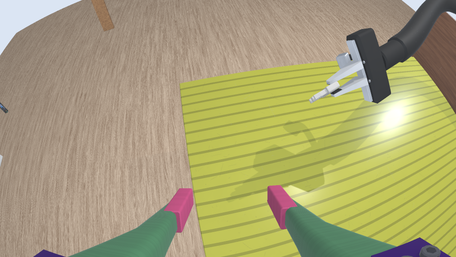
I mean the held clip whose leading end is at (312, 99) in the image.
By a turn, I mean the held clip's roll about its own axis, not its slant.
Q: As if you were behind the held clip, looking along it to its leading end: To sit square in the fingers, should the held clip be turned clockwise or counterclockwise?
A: counterclockwise
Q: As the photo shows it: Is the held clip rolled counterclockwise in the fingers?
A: yes
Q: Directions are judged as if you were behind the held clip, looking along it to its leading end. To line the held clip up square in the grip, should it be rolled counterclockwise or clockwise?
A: counterclockwise
